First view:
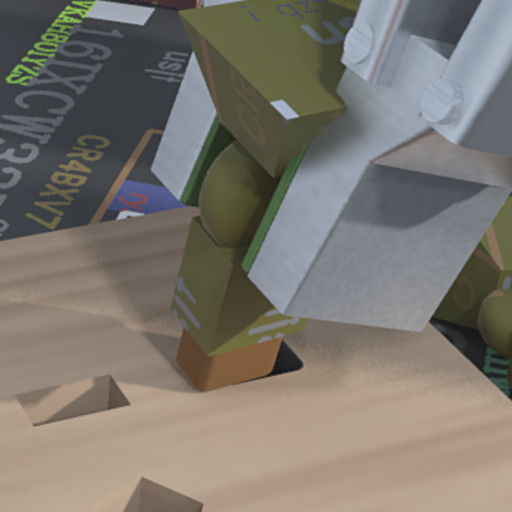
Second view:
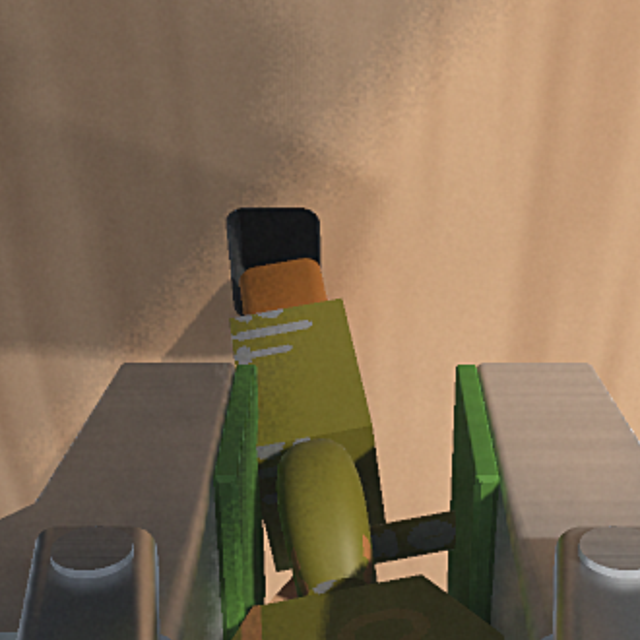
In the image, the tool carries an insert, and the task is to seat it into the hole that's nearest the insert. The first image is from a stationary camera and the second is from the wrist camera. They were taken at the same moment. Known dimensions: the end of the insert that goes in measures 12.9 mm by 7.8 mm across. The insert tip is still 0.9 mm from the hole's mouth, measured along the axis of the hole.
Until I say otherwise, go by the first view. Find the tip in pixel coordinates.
(223, 366)
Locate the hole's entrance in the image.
(251, 360)
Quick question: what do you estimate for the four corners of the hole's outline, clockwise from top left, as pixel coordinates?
(197, 353), (278, 336), (305, 367), (223, 385)
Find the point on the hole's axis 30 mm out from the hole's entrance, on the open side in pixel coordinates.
(274, 181)
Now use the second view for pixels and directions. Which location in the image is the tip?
(286, 312)
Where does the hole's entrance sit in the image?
(275, 266)
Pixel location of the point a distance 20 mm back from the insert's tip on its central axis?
(313, 455)
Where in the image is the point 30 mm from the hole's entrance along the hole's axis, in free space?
(258, 508)
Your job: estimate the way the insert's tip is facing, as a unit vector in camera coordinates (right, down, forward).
[-0.15, -0.69, 0.71]
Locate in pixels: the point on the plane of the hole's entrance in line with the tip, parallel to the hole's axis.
(287, 306)
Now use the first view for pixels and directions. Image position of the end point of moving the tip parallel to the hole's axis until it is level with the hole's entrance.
(222, 371)
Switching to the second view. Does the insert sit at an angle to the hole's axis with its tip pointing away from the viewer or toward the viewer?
away
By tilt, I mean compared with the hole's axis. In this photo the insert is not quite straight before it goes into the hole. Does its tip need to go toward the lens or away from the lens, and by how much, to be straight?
Toward the lens, 4°
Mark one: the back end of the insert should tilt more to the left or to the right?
left
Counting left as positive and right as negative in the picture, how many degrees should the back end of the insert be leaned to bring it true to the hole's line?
9°
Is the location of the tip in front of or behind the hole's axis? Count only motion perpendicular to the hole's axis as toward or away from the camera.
behind
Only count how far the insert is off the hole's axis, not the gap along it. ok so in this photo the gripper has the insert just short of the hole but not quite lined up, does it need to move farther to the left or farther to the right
farther to the left
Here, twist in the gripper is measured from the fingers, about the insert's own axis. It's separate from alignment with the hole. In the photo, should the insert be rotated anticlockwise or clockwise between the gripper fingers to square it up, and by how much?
It should be rotated 6° clockwise between the fingers.
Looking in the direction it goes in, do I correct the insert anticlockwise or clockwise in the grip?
clockwise
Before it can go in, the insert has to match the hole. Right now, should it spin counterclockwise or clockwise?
clockwise
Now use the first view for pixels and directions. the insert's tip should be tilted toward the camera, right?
yes
